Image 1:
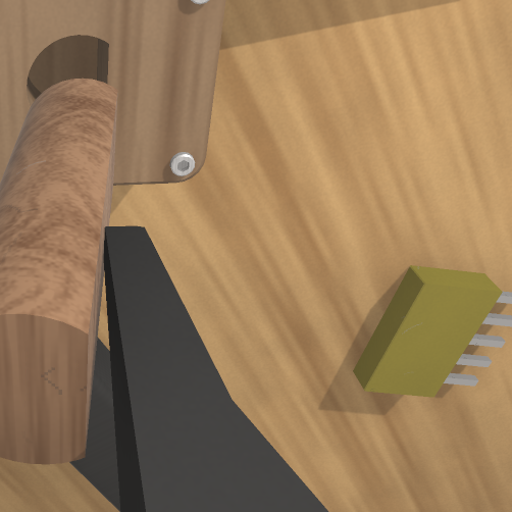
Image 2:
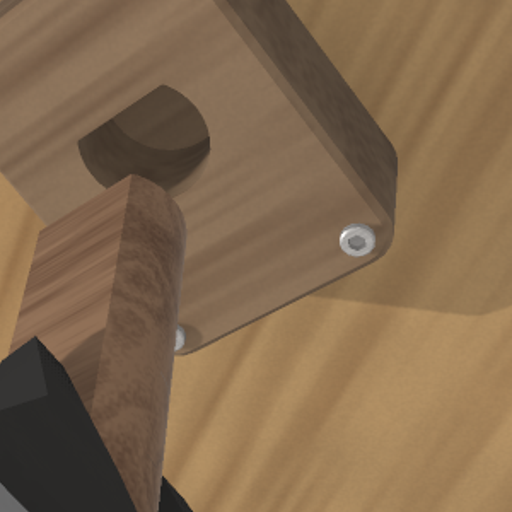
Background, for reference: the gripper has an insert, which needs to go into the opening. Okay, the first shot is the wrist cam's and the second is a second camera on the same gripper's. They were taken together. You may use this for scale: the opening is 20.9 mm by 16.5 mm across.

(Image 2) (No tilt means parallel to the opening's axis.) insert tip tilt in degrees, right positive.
-8

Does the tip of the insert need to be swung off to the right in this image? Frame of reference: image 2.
Yes.

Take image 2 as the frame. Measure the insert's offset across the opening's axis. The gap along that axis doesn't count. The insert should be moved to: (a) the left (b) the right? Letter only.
a

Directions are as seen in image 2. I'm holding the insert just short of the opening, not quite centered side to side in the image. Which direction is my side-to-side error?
Rightward.

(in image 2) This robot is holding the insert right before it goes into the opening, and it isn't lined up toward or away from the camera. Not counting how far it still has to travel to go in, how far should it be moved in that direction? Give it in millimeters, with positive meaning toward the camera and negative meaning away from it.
+1.0 mm

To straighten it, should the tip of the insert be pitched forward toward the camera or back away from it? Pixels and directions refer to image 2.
The tip should be pitched back away from the camera.

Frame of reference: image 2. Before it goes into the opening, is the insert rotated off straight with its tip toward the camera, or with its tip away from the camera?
It's rotated with its tip toward the camera.
